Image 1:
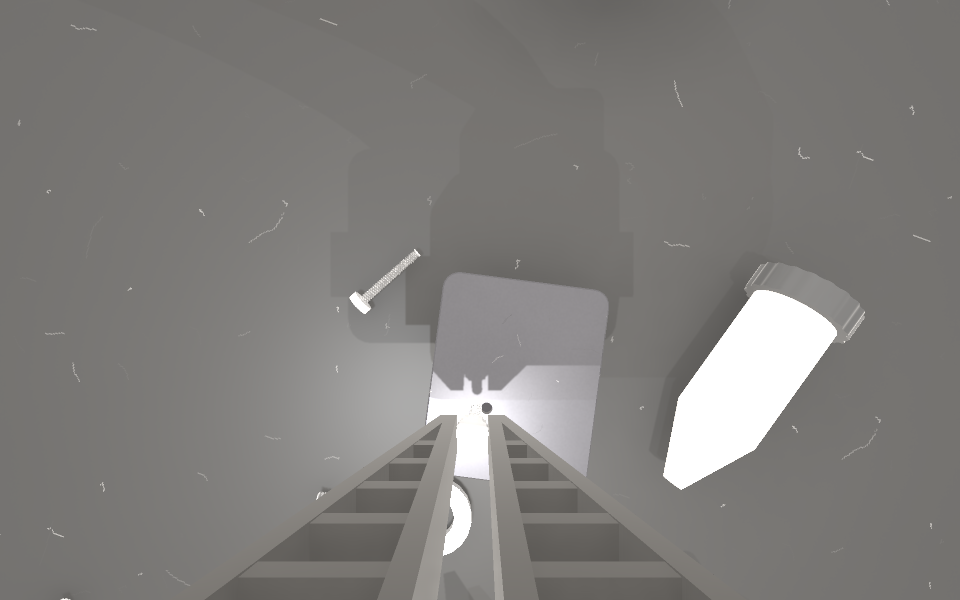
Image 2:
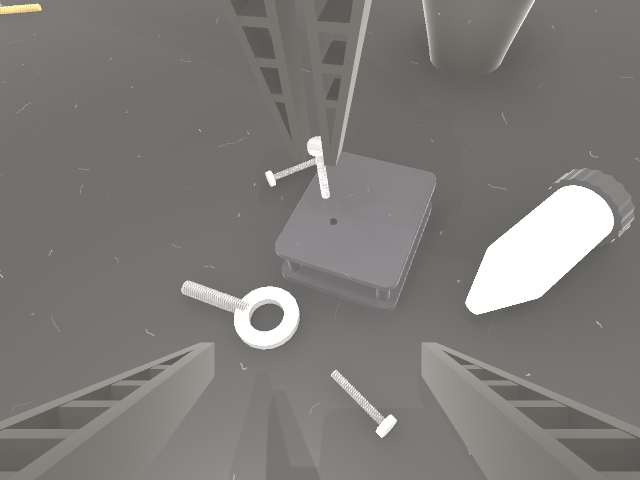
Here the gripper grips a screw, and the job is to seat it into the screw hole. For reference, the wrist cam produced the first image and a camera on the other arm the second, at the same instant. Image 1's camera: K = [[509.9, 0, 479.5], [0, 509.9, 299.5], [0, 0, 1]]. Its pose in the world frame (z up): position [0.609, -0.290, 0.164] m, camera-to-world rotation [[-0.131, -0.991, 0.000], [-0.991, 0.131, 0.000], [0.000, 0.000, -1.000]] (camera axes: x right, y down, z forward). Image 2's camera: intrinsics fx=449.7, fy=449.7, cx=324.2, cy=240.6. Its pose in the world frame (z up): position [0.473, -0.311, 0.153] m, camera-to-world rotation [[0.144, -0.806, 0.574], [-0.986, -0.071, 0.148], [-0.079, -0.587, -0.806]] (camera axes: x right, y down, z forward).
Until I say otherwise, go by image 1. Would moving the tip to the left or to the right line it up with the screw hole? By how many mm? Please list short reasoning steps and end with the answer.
Tip at (476, 407), screw hole at (486, 408)
Gap along the axis ≈ 11.2 mm
Pushed straight in, it lands at (476, 399)
Its miss has a component of 10.1 px to the left
Scale that way ≈ 3.52 px/mm
Offset = 10.1 / 3.52 = 2.9 mm
=> 2.9 mm right

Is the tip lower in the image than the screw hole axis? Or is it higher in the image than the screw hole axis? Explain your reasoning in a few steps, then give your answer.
Tip at (476, 407), screw hole at (486, 408)
Gap along the axis ≈ 11.2 mm
Pushed straight in, it lands at (476, 399)
Its miss has a component of 8.9 px toward the top of the picture
Scale that way ≈ 3.52 px/mm
Offset = 8.9 / 3.52 = 2.5 mm
=> Higher
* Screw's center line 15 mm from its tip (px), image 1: (474, 421)
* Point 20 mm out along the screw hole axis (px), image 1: (487, 425)
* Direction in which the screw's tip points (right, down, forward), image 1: [0.03, 0.00, 1.00]
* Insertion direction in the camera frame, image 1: [0.00, 0.00, 1.00]
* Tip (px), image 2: (325, 196)
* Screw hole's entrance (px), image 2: (333, 221)
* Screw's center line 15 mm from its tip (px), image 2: (321, 166)
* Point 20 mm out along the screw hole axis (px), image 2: (329, 185)
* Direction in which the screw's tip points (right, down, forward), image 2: [0.11, 0.59, 0.80]
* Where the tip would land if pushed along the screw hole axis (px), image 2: (328, 215)

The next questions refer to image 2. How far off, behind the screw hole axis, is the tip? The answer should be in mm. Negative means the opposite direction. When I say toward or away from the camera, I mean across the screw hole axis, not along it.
+3.4

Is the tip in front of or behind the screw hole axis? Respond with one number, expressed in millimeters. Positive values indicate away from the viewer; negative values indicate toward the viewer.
+3.4
